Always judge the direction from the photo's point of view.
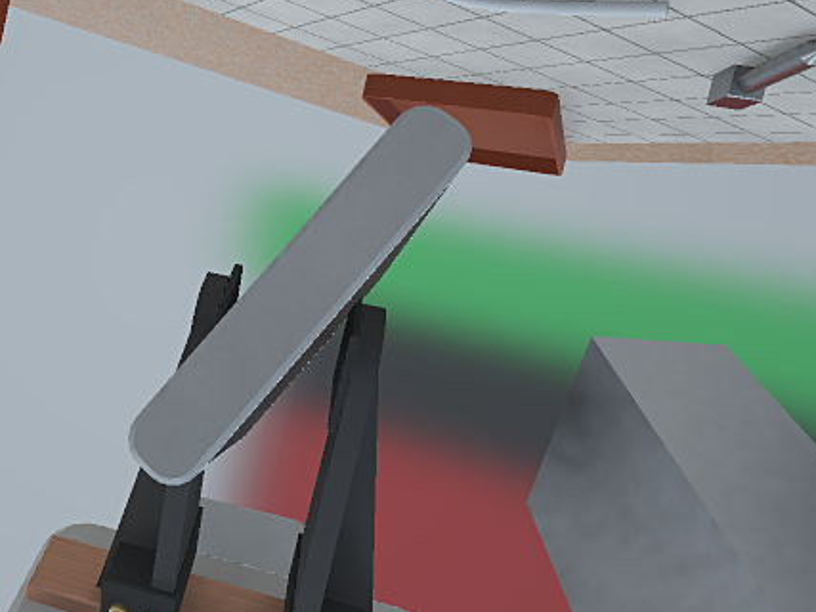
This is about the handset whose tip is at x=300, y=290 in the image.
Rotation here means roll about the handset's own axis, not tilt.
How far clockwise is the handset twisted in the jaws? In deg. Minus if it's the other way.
28.9
